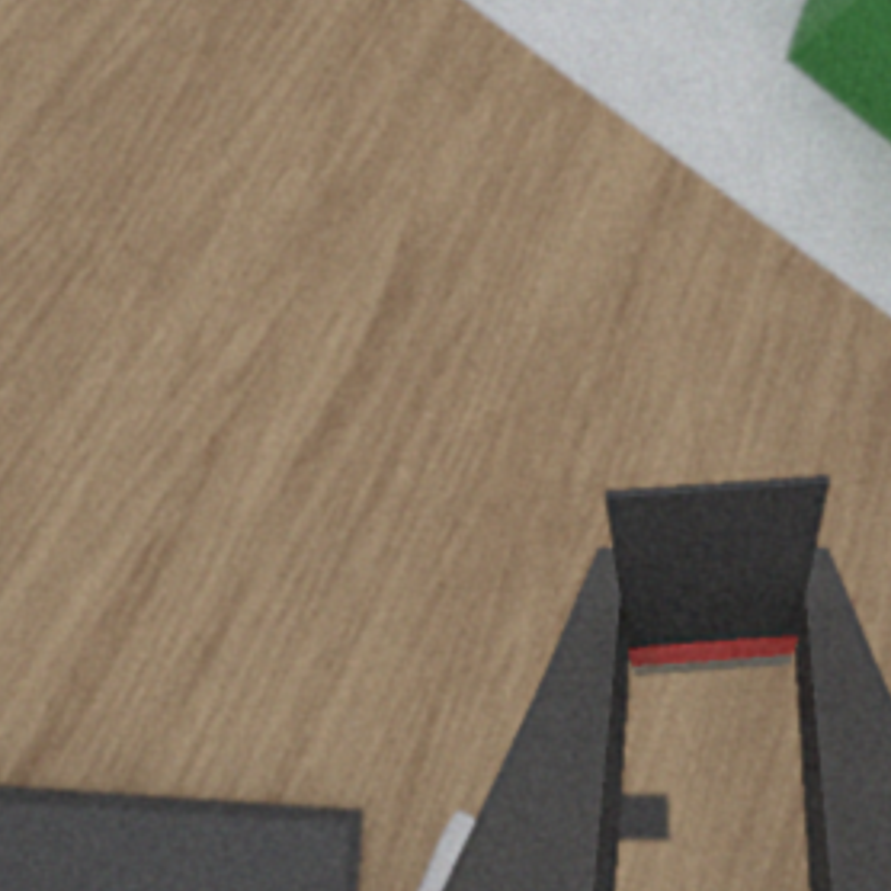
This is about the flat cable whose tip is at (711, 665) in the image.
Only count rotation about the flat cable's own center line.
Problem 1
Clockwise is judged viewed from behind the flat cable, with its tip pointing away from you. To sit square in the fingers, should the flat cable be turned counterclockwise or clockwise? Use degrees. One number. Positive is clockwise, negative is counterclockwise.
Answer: 4.6
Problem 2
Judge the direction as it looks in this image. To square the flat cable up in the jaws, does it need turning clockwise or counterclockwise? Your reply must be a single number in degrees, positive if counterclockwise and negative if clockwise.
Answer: -4.6
